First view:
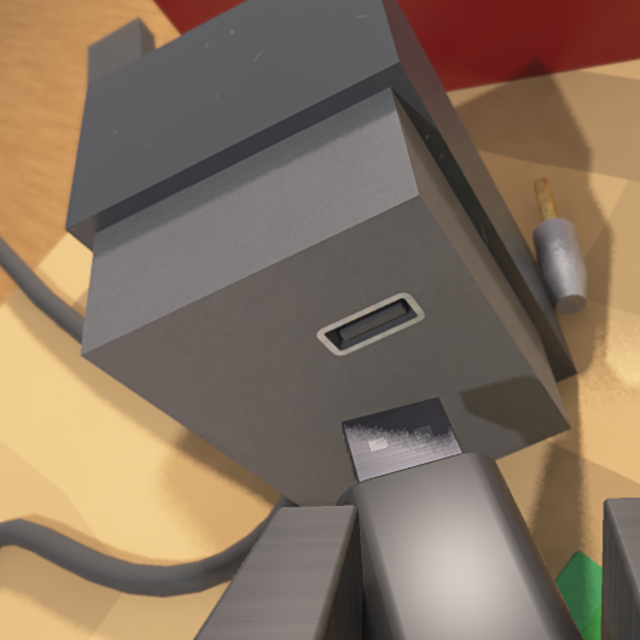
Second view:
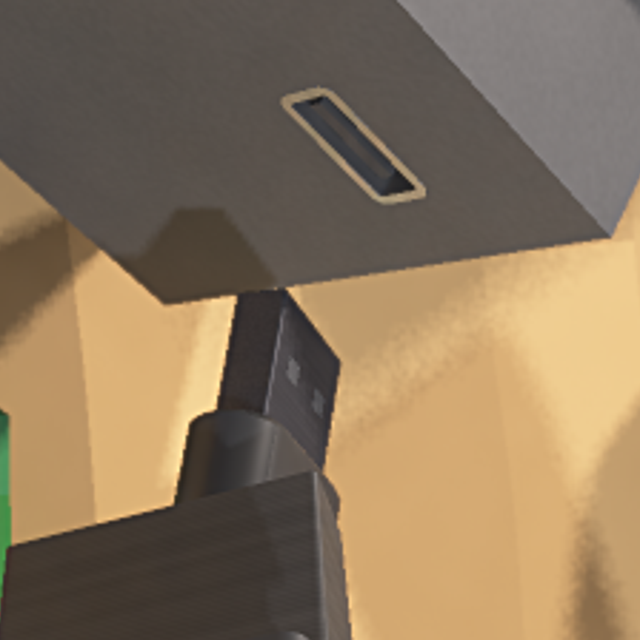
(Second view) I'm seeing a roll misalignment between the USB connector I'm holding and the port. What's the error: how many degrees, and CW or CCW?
23° CW
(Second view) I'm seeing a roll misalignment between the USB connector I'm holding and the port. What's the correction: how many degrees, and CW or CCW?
23° CCW
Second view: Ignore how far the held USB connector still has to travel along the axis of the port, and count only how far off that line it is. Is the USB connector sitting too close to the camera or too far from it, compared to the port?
Too close
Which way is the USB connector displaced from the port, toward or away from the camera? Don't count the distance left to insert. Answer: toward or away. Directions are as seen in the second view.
toward
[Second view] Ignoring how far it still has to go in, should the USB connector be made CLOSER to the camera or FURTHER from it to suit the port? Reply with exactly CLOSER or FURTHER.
FURTHER
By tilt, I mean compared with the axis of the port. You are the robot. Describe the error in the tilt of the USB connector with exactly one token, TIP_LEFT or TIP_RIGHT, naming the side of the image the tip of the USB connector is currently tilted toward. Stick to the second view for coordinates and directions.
TIP_LEFT
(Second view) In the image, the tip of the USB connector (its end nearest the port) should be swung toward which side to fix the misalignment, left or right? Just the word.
right
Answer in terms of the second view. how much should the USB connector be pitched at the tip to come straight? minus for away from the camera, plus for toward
+5°
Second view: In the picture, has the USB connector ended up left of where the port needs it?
No
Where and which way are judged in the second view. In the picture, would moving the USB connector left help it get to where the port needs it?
Yes
